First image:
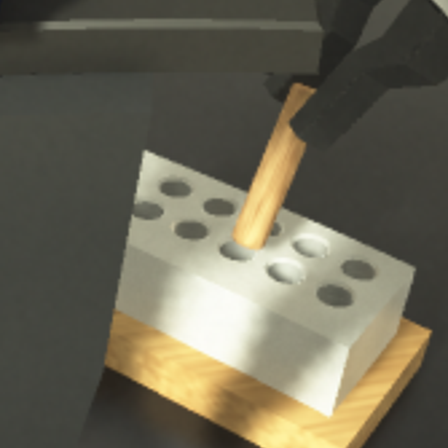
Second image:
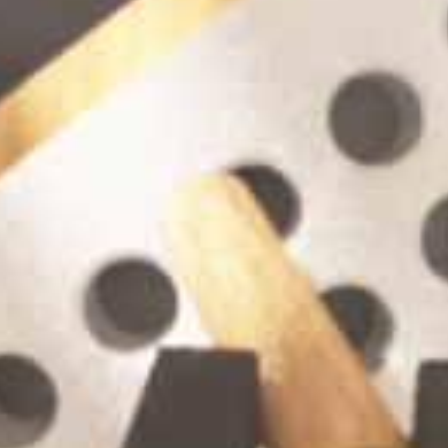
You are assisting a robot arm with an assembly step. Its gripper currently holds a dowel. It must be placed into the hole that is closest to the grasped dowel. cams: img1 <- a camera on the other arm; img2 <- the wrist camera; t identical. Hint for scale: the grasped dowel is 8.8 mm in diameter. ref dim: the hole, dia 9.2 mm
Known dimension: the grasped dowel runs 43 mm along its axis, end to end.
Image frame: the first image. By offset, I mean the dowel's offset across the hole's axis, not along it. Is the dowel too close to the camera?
Yes.

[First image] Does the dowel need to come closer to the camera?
No.

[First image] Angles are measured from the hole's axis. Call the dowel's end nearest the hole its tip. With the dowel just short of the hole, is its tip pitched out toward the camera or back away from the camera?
Out toward the camera

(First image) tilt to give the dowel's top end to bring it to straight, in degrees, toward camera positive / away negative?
+23°

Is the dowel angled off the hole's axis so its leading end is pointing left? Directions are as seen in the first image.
yes

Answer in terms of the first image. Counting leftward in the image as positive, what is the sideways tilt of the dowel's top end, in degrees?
-13°
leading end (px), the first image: x=246, y=244
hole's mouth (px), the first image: x=237, y=248
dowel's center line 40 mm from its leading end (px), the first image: x=306, y=99
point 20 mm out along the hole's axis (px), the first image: x=247, y=184
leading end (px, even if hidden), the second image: x=204, y=213
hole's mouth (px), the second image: x=254, y=212
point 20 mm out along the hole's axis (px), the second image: x=262, y=224
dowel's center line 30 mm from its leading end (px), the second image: x=301, y=387
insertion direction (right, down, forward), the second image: [-0.07, 0.01, 1.00]
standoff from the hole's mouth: 4.6 mm
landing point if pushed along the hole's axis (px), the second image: x=204, y=210
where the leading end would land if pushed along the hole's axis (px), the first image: x=243, y=259
